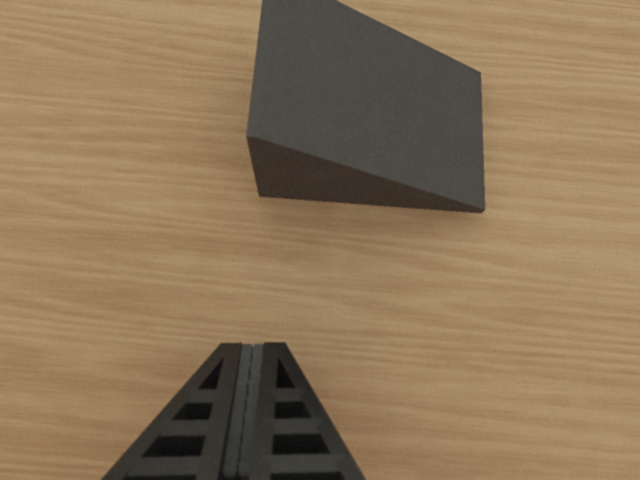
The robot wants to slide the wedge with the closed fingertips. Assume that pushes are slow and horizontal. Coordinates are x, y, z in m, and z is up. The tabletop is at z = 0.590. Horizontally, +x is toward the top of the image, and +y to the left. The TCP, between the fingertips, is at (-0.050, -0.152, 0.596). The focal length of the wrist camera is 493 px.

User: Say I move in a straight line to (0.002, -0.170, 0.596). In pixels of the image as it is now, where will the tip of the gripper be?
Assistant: (331, 162)

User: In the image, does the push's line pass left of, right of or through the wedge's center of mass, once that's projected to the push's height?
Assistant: Through it

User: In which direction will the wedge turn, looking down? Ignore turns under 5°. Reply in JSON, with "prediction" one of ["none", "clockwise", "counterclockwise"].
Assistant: {"prediction": "none"}
